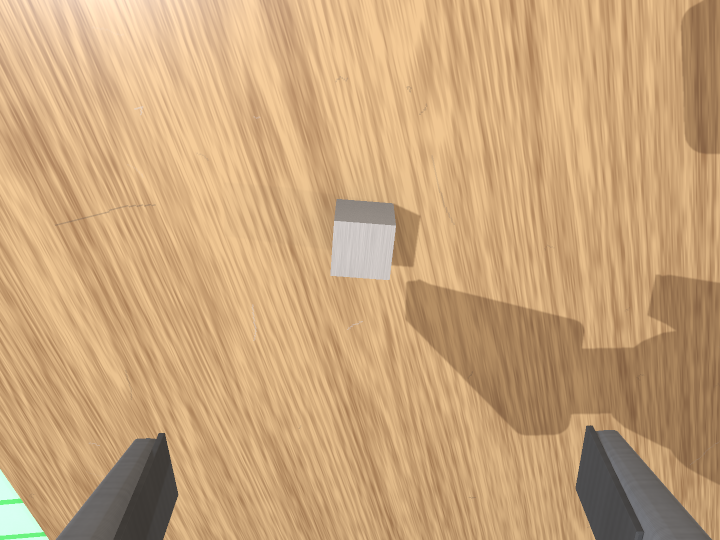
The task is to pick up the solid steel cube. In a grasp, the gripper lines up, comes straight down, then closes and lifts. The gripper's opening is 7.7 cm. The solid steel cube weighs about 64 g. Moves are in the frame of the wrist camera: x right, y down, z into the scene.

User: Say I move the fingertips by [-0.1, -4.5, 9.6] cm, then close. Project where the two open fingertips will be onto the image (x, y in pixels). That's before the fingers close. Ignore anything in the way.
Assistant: [252, 247] and [476, 242]

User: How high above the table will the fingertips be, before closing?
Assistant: 1.3 cm

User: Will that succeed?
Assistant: Yes.

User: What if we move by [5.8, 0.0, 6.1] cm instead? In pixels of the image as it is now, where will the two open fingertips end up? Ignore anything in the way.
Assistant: [436, 398] and [707, 393]
